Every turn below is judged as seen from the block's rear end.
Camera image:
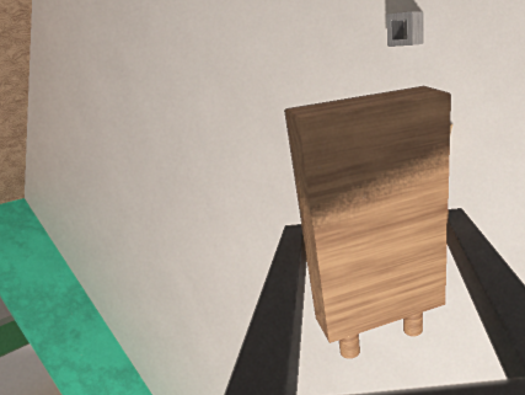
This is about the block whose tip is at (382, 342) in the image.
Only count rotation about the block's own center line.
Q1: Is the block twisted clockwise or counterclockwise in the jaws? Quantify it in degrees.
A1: counterclockwise, 19.7°
